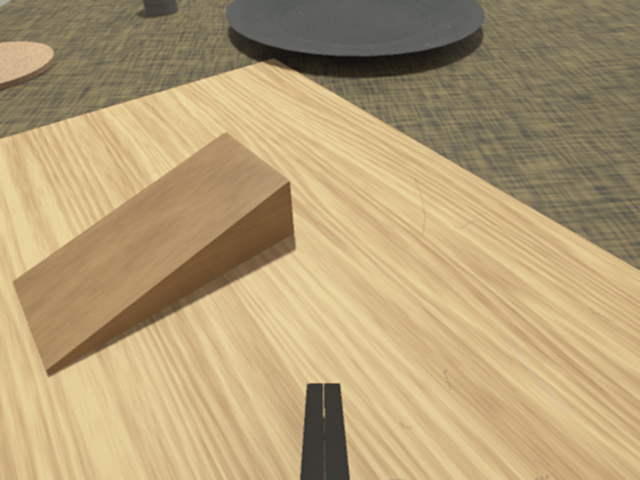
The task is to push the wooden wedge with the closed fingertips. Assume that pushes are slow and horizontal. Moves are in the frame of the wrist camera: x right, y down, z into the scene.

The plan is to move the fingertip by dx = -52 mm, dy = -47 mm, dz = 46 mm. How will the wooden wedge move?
It slides along with almost no turn.

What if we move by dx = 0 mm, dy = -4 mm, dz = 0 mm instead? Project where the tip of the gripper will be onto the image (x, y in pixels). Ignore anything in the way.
(323, 385)

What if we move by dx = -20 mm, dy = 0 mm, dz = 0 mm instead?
(260, 399)

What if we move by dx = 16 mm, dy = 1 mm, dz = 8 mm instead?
(372, 392)

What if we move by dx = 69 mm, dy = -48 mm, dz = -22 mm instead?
(593, 247)

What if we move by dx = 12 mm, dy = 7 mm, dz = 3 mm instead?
(360, 418)
